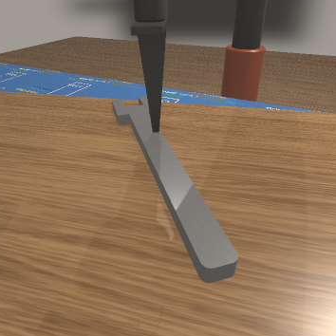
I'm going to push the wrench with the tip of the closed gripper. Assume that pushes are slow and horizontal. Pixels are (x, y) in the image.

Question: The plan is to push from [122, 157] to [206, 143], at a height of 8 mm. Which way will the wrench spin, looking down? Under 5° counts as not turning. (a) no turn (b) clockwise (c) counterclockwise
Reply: c
